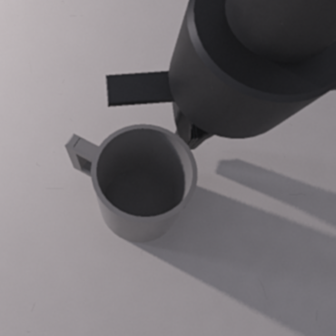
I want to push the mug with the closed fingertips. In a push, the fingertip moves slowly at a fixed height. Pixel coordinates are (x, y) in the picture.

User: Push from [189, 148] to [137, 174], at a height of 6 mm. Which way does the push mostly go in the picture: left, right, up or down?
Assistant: left

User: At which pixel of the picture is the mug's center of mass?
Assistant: [134, 187]

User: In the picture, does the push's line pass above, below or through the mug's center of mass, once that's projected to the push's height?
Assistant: Above it

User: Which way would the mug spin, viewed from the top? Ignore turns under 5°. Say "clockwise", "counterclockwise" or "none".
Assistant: counterclockwise
